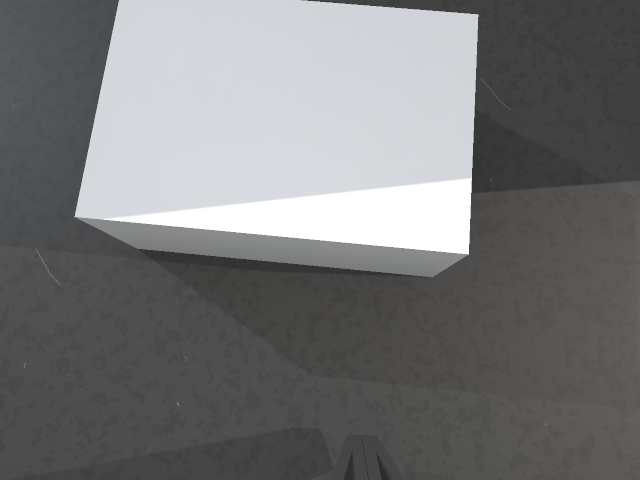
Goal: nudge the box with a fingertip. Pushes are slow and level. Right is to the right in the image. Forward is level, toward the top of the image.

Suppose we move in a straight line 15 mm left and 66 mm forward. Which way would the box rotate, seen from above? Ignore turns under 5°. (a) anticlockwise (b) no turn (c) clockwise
b

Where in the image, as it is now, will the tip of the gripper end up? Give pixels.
[304, 214]

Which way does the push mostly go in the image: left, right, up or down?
up

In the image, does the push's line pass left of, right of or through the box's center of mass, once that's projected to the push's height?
Through it

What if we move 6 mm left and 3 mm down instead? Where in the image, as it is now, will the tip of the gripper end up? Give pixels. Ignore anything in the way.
[338, 453]
